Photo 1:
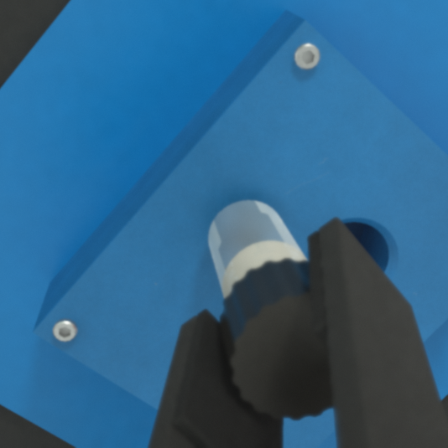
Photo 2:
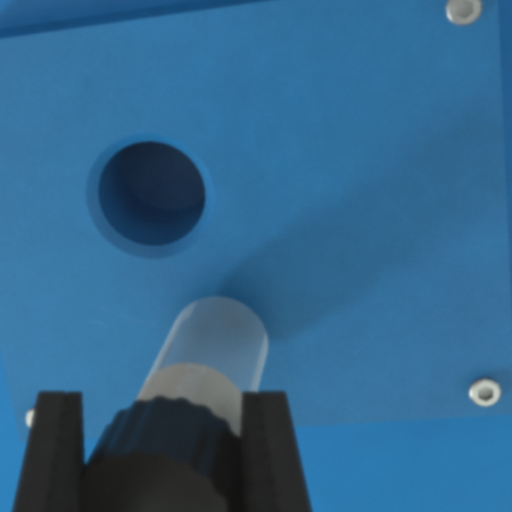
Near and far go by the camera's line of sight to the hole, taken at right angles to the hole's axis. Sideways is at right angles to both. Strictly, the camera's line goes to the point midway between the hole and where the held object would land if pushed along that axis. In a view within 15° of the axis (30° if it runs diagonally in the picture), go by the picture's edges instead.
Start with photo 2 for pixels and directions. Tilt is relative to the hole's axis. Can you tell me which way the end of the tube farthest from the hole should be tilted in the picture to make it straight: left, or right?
Right
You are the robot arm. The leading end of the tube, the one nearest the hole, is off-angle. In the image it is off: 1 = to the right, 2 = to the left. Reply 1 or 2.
1
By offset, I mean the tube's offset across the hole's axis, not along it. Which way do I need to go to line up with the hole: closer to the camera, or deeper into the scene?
Closer to the camera.
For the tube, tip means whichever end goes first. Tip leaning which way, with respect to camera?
Toward the camera.
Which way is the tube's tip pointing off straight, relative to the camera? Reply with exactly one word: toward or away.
toward
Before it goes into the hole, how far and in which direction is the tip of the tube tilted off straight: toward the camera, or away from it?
2° toward the camera
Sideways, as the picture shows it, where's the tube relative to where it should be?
Too far right
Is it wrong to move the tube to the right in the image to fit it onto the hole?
Yes
